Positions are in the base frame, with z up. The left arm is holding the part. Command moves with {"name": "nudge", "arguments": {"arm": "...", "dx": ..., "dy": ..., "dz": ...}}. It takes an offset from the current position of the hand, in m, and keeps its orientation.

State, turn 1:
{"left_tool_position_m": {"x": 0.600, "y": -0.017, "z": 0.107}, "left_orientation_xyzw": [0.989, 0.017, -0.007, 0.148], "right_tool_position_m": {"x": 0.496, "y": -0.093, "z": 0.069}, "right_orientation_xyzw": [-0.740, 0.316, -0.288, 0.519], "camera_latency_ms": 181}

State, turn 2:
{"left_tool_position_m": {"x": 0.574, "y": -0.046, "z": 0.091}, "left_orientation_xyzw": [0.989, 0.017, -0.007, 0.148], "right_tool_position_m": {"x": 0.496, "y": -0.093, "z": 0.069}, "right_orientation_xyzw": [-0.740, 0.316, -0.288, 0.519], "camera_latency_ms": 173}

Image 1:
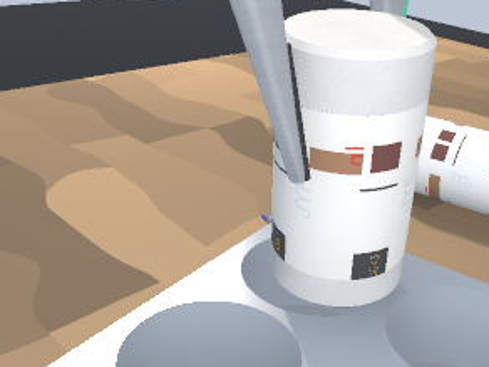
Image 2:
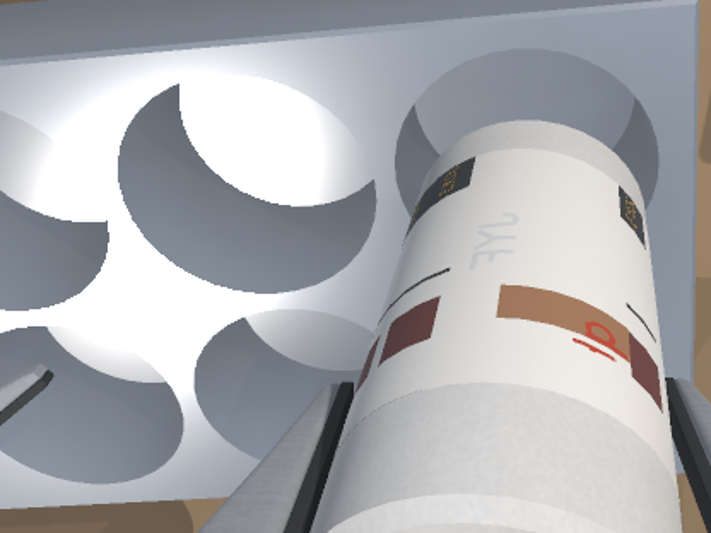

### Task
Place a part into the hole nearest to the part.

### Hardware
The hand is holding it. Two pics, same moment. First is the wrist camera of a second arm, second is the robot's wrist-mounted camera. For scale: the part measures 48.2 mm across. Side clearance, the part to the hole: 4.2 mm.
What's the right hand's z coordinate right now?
0.069
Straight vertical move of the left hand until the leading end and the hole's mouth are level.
{"name": "nudge", "arguments": {"arm": "left", "dx": 0.000, "dy": 0.000, "dz": -0.004}}
